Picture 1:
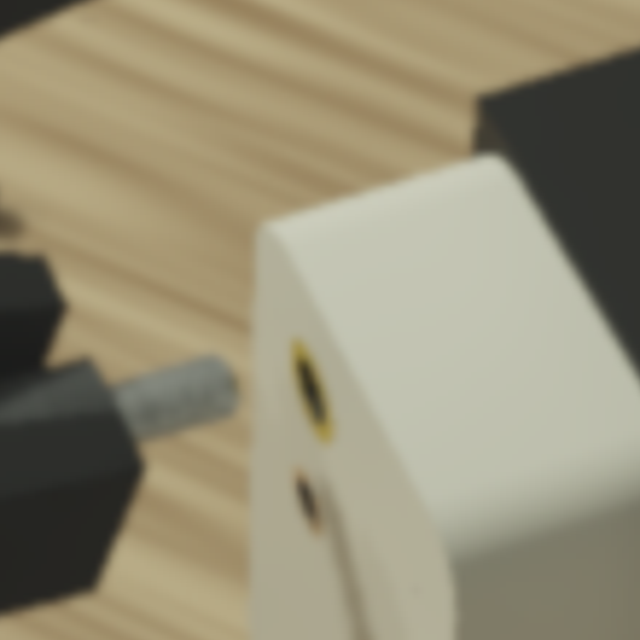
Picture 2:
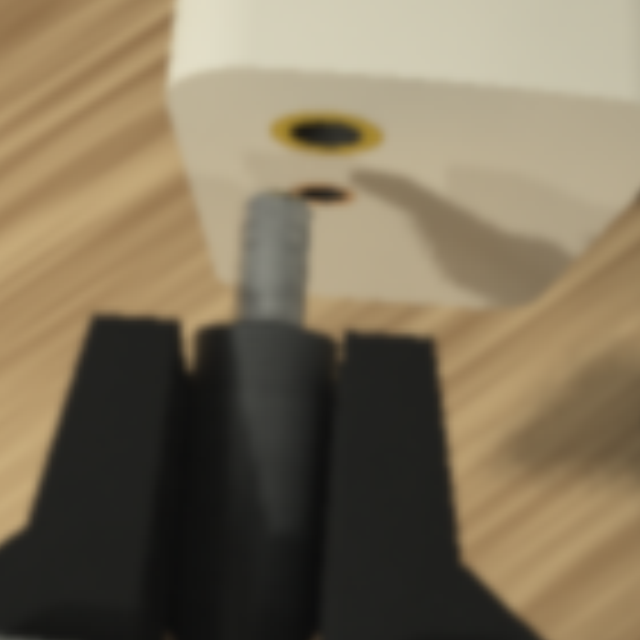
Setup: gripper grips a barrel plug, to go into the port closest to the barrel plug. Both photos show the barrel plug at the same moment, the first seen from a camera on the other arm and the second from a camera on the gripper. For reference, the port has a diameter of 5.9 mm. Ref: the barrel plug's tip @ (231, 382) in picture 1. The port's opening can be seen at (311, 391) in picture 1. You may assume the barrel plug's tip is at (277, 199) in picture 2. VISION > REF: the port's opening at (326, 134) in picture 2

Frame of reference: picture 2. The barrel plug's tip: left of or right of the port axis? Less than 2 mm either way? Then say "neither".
left
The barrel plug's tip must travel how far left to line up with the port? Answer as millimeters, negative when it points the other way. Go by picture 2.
-3.4
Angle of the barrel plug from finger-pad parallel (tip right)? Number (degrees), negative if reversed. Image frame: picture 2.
0.0
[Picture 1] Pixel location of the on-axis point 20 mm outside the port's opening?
(78, 466)
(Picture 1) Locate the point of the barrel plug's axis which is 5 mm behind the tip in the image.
(173, 399)
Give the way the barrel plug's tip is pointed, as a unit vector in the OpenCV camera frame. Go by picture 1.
[0.93, -0.25, 0.28]
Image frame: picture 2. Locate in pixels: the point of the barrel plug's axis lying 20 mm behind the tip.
(256, 459)
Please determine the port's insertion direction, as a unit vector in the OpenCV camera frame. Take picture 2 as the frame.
[0.08, -0.99, 0.12]
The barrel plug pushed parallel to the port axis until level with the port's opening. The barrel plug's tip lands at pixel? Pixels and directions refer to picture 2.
(282, 132)
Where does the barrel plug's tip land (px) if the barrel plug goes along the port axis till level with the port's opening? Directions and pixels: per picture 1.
(295, 361)
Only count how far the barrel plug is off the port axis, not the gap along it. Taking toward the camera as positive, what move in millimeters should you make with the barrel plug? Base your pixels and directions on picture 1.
2.2 mm
